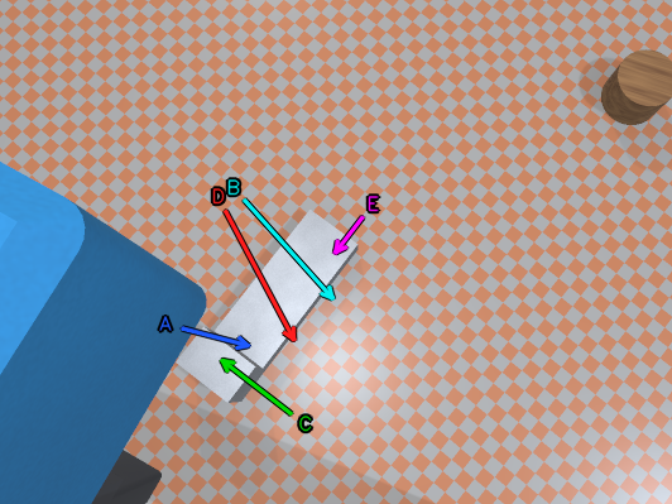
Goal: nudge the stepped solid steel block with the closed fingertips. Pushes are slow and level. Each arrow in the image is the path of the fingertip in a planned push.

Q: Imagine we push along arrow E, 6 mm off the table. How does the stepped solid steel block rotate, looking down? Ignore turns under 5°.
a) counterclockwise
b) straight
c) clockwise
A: b
